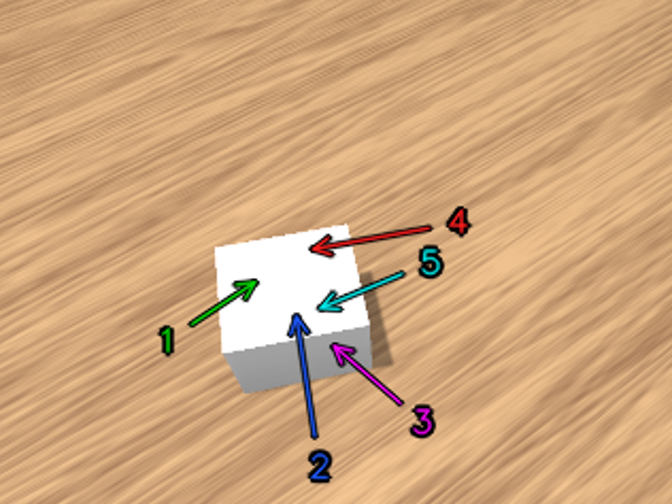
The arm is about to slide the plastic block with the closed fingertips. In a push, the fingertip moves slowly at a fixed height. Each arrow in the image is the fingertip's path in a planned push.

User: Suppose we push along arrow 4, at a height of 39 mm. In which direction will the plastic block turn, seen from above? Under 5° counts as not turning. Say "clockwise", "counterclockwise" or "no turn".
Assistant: counterclockwise
